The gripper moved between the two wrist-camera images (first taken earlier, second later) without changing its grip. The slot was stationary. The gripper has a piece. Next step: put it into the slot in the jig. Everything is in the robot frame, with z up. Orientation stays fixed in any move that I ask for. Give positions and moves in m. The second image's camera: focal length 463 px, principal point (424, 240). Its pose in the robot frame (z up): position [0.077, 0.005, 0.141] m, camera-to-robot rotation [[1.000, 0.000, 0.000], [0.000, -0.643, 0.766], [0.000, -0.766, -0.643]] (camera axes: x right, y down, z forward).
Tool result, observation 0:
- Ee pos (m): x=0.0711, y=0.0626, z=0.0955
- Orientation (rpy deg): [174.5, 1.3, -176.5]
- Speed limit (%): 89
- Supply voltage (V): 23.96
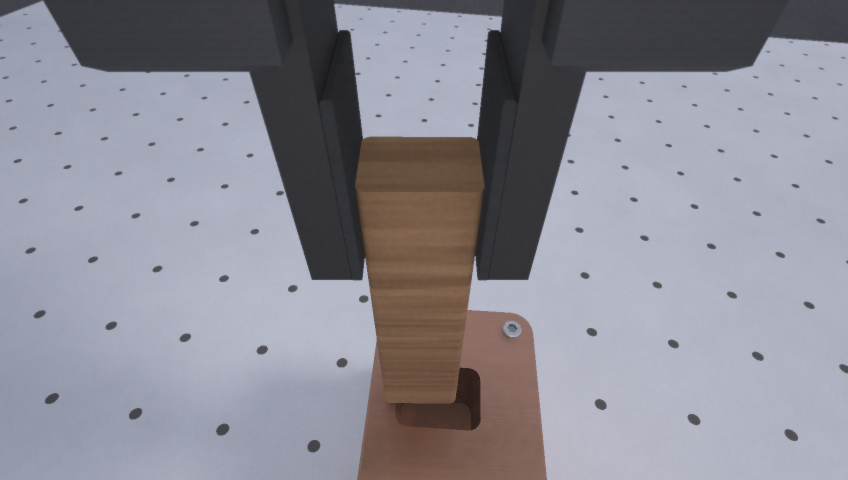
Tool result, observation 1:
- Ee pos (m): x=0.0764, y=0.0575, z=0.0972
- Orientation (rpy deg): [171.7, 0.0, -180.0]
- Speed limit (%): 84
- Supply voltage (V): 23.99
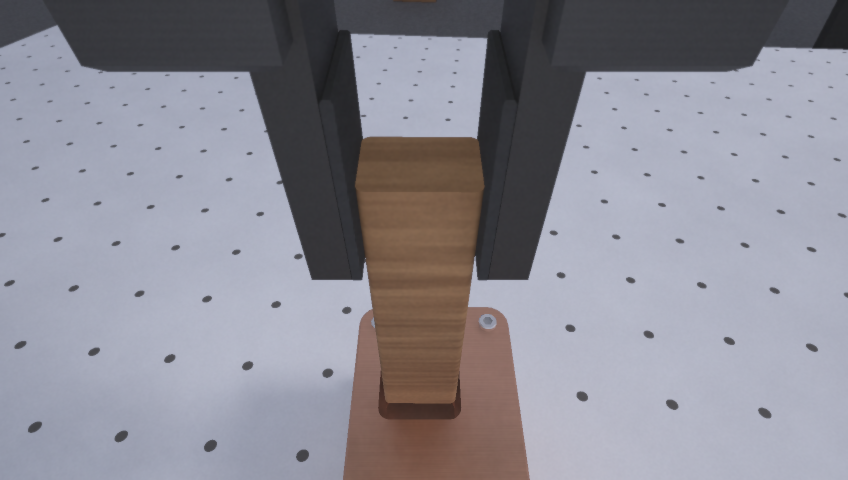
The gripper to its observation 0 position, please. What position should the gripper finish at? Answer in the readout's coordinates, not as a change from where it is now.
x=0.0711, y=0.0626, z=0.0955

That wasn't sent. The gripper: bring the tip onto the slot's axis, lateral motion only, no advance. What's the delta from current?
x=-0.0001, y=-0.0009, z=-0.0001
